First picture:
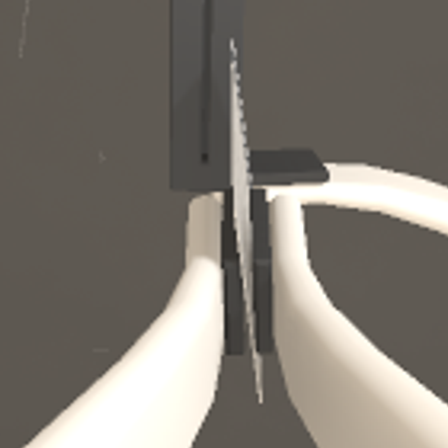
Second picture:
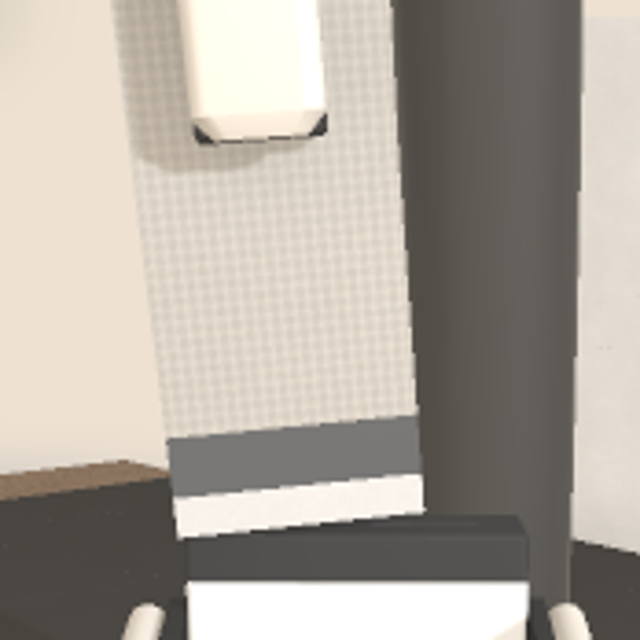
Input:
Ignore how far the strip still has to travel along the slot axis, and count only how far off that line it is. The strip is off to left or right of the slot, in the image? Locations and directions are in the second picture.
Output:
Left

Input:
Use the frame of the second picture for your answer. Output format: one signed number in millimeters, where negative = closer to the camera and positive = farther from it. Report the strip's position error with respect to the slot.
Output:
-5.4

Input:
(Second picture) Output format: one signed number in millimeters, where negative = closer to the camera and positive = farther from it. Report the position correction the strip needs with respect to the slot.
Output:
5.4

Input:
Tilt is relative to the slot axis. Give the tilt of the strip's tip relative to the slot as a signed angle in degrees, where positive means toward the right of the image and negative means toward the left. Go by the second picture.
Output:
+5°

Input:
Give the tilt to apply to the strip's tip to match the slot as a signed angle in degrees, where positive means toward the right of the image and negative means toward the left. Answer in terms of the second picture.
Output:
-5°
